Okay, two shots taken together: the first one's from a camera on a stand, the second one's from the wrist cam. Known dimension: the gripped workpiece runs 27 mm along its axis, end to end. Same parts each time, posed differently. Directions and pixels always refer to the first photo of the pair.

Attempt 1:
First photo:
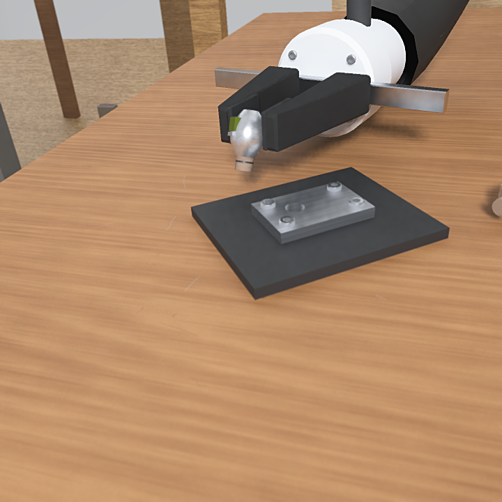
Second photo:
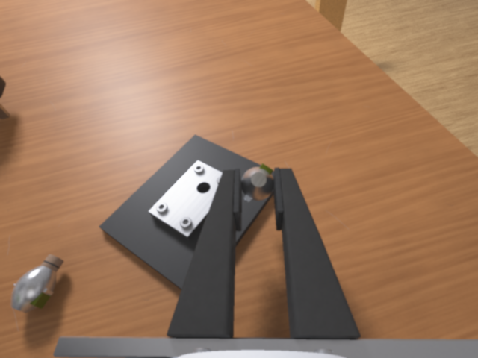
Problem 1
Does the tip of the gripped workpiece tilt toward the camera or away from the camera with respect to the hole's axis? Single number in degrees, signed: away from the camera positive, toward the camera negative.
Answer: -23.7
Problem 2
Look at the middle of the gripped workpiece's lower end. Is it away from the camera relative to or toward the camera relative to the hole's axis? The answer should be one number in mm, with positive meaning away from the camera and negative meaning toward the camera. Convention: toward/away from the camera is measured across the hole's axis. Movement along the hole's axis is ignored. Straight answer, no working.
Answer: 22.8
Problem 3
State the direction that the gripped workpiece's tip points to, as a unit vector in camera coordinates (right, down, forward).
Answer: [-0.13, 0.98, 0.16]

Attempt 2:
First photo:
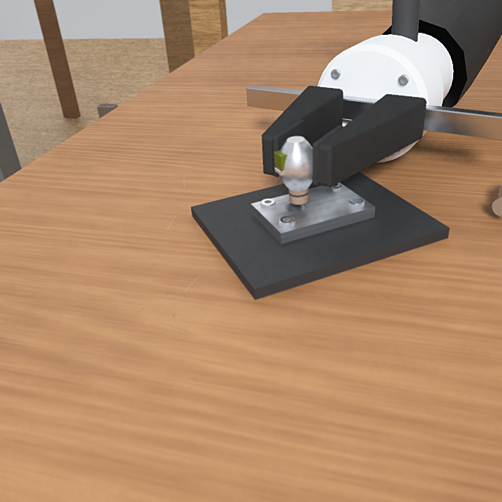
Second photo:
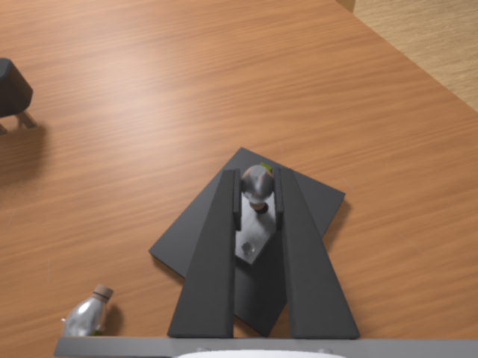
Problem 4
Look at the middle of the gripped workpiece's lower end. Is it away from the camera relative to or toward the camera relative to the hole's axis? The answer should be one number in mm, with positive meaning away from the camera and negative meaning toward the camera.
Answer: -1.1
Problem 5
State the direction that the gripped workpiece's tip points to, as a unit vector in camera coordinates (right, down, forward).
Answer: [0.10, 0.84, 0.53]

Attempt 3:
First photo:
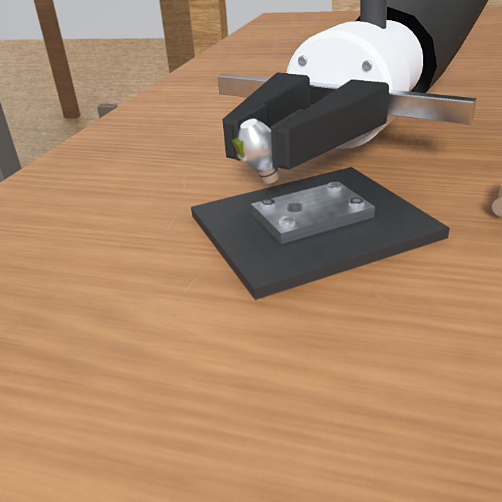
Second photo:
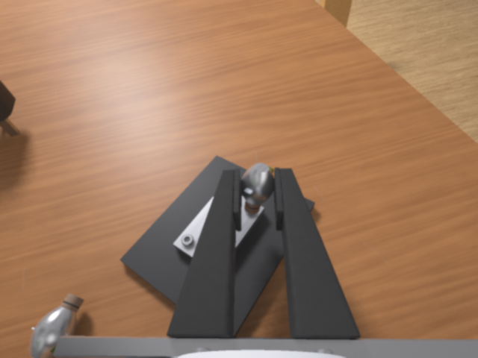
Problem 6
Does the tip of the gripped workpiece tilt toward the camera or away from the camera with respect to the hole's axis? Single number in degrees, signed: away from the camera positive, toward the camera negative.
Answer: 5.9
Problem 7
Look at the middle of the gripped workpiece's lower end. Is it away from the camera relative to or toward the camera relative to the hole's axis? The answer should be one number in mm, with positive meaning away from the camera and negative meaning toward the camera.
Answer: 7.1
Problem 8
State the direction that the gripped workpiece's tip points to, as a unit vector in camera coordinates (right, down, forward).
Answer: [0.36, 0.74, 0.57]

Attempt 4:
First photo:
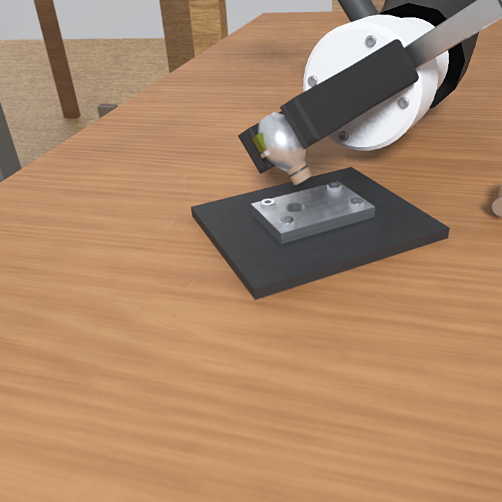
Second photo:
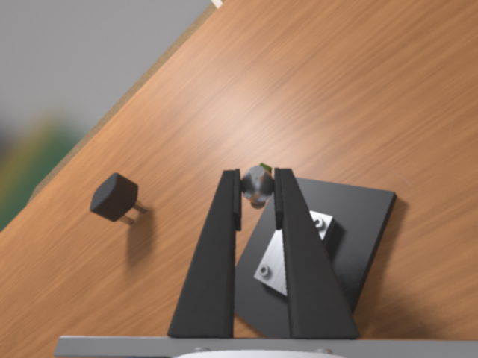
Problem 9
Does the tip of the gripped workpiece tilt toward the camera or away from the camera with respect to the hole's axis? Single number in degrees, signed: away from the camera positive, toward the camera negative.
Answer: -19.9
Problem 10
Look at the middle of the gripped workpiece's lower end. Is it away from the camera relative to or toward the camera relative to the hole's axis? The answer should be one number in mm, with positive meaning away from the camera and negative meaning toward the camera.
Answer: -17.8
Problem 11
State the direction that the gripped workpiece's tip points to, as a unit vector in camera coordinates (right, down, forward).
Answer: [0.51, 0.85, 0.15]
